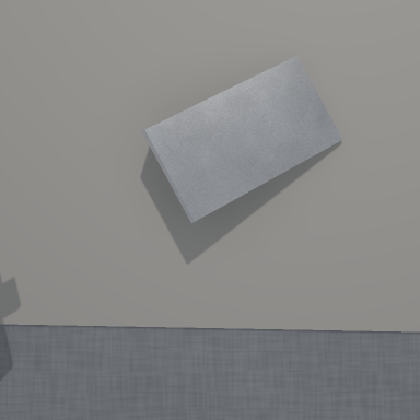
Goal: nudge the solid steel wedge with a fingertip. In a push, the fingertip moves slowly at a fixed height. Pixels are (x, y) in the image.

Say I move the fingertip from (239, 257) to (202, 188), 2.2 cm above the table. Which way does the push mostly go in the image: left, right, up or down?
up

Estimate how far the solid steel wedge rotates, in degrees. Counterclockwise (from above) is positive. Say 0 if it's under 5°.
-16
